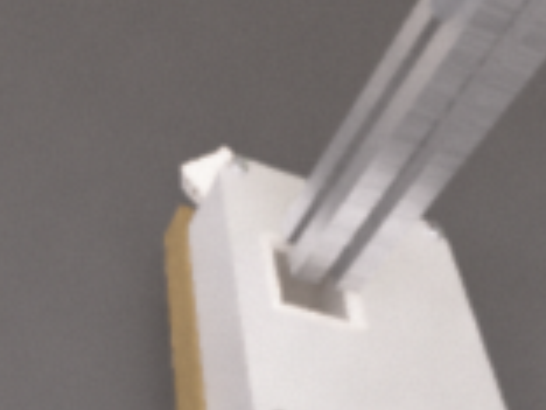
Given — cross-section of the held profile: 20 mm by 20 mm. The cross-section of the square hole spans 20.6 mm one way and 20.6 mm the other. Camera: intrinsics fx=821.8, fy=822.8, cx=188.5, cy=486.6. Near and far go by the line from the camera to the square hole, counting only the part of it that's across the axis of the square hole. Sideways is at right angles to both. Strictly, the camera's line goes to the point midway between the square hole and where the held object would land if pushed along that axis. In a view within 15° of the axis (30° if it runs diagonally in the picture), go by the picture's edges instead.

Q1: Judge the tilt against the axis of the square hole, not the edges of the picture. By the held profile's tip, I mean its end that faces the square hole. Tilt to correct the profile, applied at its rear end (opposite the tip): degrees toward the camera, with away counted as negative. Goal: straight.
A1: -3°
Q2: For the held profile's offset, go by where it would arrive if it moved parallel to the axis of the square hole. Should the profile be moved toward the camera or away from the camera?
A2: toward the camera
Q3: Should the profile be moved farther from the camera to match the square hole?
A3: No
